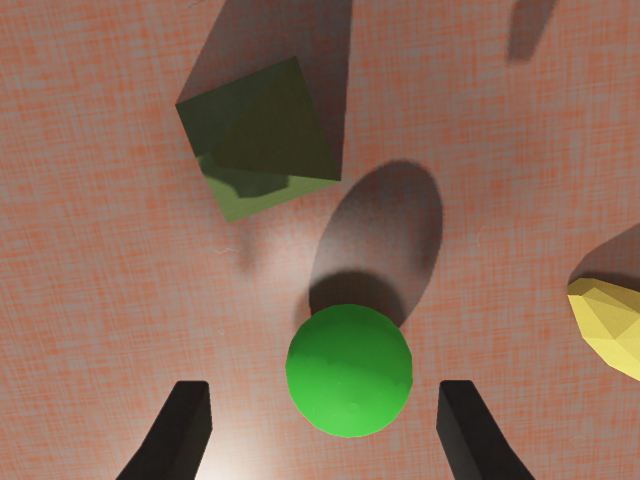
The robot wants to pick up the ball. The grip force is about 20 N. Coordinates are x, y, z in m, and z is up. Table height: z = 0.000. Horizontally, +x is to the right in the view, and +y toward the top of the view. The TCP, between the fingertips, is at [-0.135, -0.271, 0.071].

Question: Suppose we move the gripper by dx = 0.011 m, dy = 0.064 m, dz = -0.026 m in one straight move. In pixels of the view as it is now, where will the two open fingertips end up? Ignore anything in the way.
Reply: [256, 162] and [467, 161]

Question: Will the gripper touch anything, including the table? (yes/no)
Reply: yes

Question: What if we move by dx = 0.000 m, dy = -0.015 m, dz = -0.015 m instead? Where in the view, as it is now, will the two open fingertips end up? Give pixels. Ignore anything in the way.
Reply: [226, 416] and [421, 416]

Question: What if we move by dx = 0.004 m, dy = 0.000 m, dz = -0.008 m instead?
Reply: [233, 389] and [445, 388]

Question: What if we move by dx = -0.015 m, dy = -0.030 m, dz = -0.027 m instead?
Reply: [194, 430] and [369, 430]

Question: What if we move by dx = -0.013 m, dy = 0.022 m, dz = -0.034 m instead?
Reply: [194, 283] and [377, 283]

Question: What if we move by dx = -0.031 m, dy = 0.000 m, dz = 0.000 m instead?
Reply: [100, 405] and [325, 405]

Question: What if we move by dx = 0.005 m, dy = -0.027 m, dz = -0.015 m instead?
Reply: [244, 447] and [435, 447]

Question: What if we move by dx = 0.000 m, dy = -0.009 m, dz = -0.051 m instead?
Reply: [245, 342] and [402, 342]

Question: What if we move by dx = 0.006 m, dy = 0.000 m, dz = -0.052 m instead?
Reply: [260, 320] and [418, 320]
